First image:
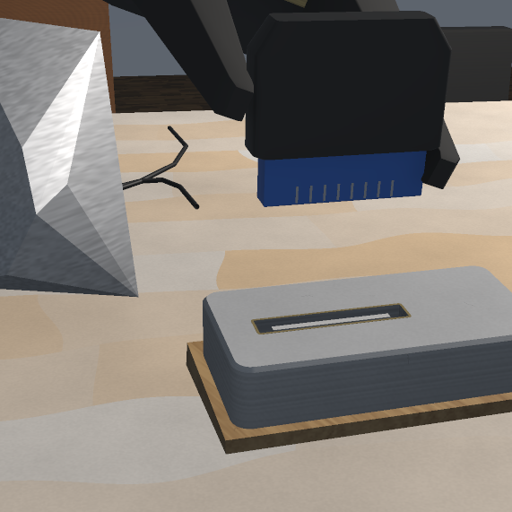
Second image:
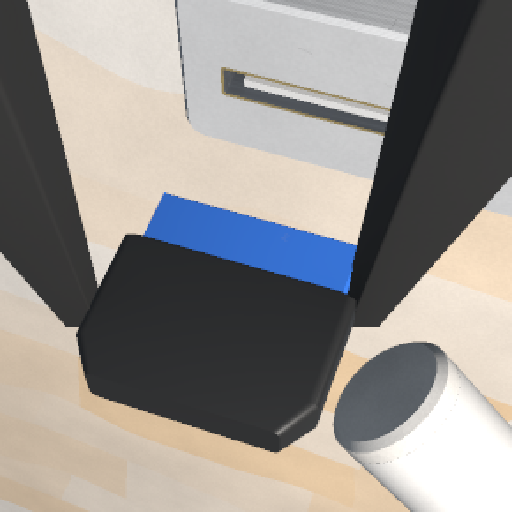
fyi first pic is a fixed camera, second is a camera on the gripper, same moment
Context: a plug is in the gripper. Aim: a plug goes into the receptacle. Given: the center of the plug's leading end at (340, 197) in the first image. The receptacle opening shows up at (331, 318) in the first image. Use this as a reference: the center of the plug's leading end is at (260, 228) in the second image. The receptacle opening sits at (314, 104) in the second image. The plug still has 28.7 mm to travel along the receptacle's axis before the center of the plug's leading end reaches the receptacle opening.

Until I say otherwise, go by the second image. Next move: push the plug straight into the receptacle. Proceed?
Yes. It's lined up and straight, so slide it straight in.
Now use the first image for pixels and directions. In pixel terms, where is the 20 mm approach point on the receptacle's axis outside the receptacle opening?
(337, 235)
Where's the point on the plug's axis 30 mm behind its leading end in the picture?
(350, 50)
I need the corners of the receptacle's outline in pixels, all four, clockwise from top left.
(253, 320), (399, 304), (409, 316), (259, 333)
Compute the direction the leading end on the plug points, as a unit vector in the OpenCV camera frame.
[-0.04, 0.87, 0.48]
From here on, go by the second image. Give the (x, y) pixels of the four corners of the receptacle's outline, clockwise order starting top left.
(223, 69), (410, 116), (406, 139), (224, 92)
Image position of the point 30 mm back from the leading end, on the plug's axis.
(196, 378)
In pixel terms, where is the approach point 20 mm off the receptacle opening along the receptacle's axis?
(277, 188)
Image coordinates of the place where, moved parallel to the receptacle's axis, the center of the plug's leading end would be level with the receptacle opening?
(314, 103)
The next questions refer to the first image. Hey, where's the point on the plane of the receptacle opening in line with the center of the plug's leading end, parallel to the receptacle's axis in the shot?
(332, 318)
